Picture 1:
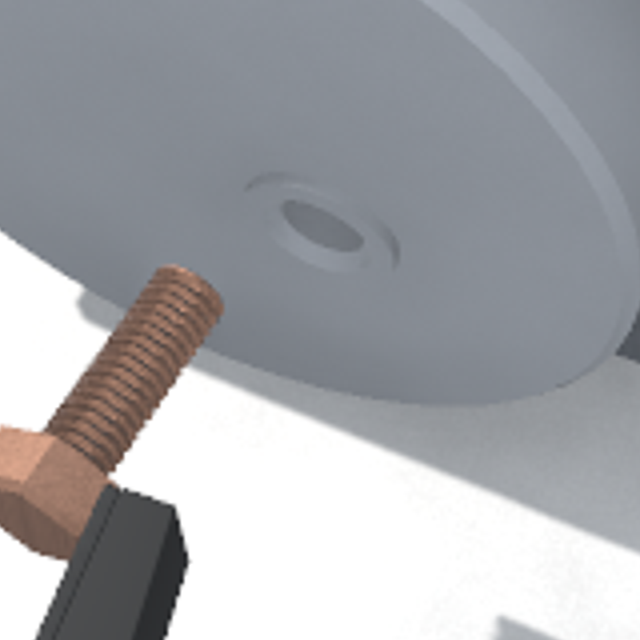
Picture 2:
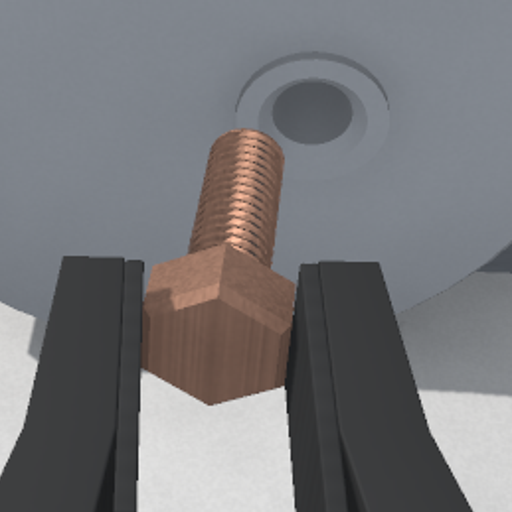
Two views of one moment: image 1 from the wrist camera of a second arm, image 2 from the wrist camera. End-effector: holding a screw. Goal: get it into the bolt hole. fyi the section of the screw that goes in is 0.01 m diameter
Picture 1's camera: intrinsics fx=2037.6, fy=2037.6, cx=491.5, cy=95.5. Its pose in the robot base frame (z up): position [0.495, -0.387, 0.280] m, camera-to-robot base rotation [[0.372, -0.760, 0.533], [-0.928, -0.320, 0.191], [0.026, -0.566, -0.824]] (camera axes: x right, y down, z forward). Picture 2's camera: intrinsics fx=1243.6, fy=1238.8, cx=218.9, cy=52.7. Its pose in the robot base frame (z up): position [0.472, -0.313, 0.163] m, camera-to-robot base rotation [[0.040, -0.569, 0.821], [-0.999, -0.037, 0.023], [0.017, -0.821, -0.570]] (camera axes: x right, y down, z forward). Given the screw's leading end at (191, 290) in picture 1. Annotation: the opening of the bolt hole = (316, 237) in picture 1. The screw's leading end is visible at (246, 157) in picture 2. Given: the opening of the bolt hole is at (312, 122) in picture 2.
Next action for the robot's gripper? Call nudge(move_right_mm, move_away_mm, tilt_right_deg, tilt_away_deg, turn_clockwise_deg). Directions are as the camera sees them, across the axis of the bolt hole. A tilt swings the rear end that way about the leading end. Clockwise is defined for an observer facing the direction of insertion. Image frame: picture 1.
nudge(10.6, 3.1, 5, 2, 0)
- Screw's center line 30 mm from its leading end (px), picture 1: (52, 487)
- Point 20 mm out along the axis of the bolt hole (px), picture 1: (248, 367)
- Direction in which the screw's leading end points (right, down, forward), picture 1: [0.44, -0.70, 0.56]
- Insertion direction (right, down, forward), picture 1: [0.37, -0.76, 0.53]
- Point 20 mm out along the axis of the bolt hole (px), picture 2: (315, 217)
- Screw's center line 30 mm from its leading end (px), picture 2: (218, 319)
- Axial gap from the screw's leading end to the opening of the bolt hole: 15.9 mm
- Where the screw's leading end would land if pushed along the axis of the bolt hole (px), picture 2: (249, 85)
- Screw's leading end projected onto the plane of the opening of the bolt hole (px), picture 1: (248, 188)
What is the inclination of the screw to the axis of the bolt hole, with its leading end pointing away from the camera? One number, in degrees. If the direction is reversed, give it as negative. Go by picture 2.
4
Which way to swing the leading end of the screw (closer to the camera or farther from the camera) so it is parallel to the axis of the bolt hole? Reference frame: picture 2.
Closer
